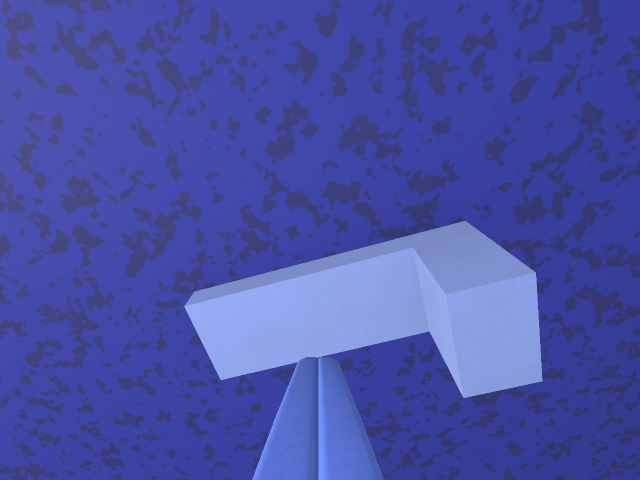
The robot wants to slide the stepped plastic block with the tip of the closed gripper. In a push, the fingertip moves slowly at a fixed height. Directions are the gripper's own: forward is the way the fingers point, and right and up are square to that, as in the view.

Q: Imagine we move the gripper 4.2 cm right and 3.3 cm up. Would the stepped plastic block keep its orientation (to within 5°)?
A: No

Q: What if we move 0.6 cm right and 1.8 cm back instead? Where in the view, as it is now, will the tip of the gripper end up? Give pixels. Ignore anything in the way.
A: (346, 430)
